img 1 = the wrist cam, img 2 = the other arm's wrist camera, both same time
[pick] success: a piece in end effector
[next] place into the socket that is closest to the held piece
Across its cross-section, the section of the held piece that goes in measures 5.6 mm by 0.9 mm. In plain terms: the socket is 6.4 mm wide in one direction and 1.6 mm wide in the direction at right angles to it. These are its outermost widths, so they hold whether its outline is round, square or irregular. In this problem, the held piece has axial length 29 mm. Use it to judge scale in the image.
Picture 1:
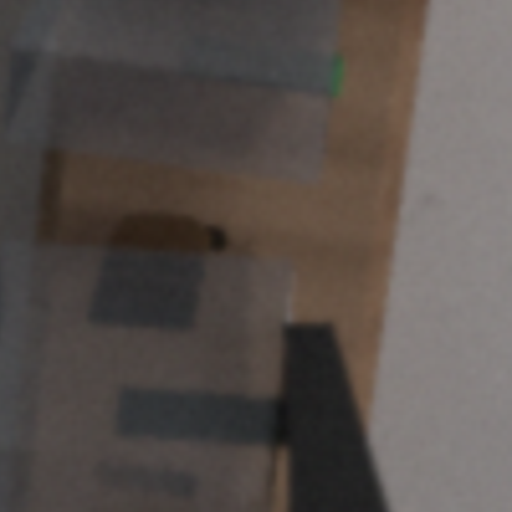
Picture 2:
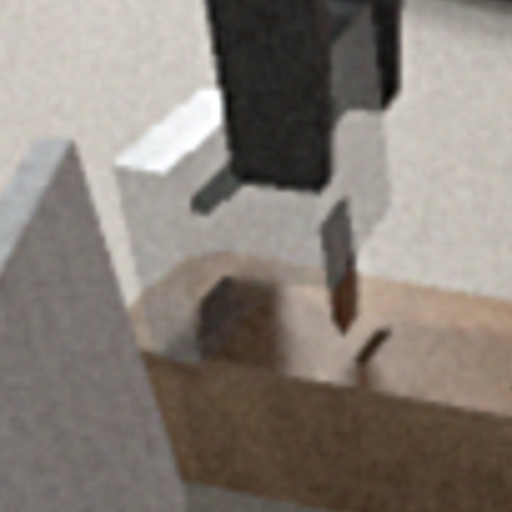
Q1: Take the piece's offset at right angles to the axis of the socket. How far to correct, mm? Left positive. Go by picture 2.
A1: -2 mm

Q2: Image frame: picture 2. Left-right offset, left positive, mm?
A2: 2 mm

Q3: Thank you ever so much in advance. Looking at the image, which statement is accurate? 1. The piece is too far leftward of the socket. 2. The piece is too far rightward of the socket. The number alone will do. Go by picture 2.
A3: 1
